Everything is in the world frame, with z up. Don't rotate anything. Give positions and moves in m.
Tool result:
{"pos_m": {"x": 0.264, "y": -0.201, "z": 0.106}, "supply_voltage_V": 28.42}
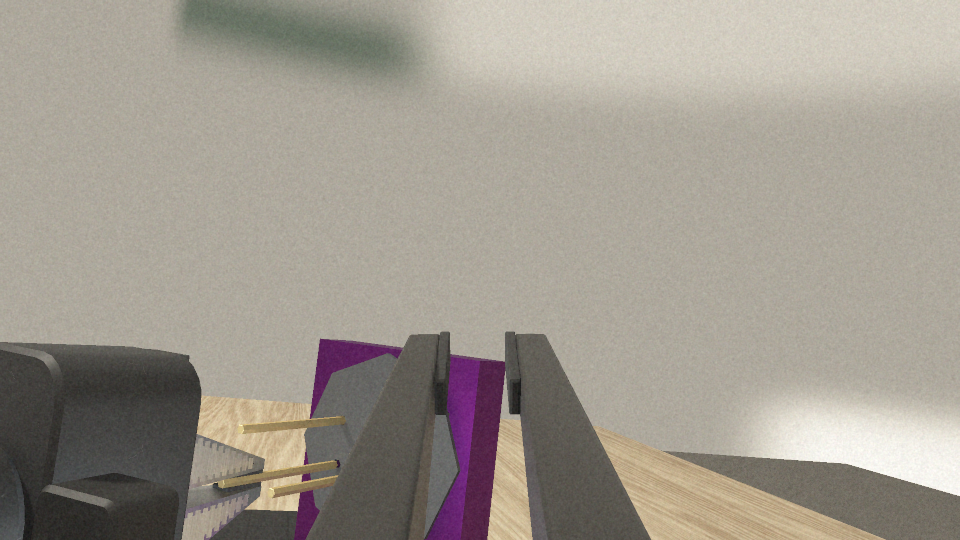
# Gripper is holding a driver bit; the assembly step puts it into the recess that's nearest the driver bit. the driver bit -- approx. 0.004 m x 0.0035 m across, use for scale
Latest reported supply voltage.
28.42 V
